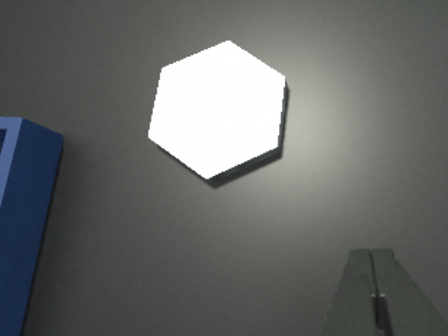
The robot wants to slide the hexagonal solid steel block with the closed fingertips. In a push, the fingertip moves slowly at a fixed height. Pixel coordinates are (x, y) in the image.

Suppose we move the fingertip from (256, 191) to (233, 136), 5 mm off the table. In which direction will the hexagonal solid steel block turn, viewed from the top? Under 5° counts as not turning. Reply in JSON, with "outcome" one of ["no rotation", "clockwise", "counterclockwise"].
{"outcome": "no rotation"}
